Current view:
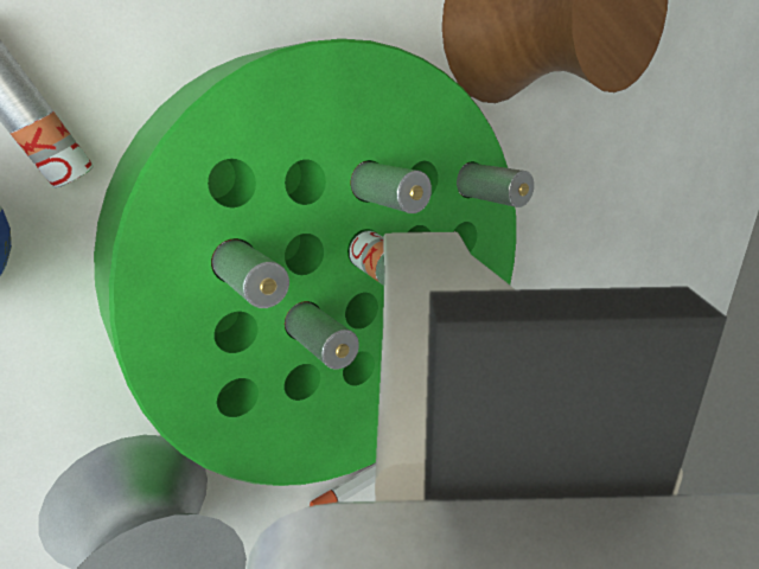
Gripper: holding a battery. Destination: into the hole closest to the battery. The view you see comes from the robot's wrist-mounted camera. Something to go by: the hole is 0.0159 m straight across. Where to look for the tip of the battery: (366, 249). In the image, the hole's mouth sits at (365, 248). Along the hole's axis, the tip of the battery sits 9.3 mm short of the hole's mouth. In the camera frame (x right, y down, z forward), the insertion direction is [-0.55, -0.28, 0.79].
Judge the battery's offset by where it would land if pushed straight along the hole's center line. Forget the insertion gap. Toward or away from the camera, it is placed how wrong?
Too much toward the camera
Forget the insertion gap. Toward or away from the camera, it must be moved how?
Away from the camera
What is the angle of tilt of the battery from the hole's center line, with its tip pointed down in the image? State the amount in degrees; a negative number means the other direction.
-5
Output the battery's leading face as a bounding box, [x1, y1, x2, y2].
[349, 231, 382, 267]
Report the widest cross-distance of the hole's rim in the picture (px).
40 px
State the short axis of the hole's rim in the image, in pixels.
33 px
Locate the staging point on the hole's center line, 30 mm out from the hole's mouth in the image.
(410, 268)
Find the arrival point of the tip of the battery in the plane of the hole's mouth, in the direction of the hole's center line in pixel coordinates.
(353, 244)
